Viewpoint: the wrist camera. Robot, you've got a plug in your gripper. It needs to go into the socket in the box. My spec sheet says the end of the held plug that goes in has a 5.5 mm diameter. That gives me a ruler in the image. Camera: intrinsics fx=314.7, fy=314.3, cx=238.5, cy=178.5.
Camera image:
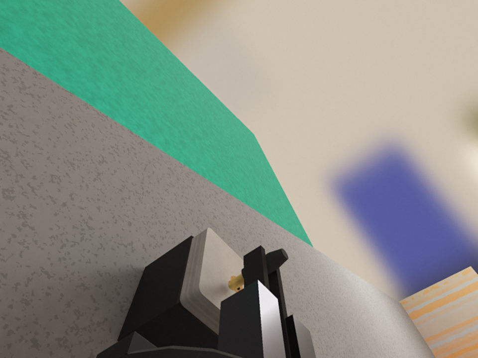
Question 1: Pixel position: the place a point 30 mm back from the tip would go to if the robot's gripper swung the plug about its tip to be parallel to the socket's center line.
(276,258)

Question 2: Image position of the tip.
(230,286)

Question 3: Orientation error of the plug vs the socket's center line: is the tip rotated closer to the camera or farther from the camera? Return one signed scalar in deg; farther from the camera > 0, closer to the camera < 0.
0

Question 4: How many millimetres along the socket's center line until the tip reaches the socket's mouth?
1.6 mm

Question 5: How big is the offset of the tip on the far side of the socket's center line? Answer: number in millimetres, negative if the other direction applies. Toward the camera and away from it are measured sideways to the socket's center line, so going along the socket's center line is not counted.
-10.7

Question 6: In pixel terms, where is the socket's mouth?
(236,285)

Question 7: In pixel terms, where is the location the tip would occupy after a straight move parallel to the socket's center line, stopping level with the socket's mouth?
(228,287)

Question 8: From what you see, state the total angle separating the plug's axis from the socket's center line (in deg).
0 deg
